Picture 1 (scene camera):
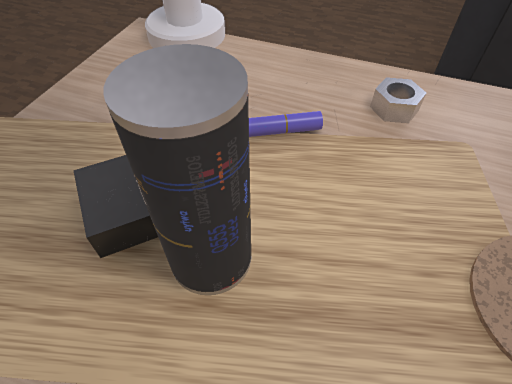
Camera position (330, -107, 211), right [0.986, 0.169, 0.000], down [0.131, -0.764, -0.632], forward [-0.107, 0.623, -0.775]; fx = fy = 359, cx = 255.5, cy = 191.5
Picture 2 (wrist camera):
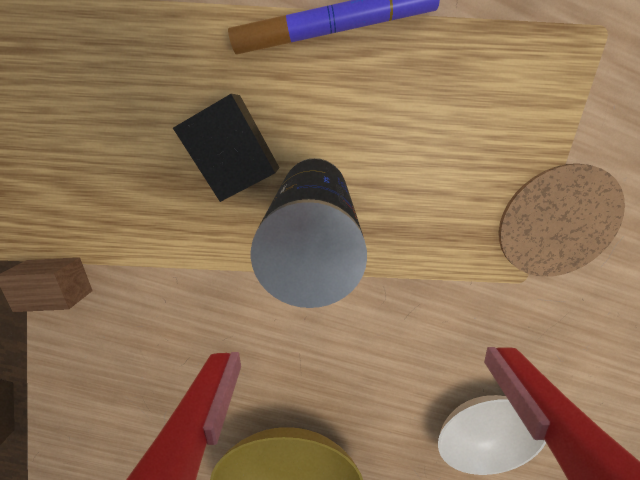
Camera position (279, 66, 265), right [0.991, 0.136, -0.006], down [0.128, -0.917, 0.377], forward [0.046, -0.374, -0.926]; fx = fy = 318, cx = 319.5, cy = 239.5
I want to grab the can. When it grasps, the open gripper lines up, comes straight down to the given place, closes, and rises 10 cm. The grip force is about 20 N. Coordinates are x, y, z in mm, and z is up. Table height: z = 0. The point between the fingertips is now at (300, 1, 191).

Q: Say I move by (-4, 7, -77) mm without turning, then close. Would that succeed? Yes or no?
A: No
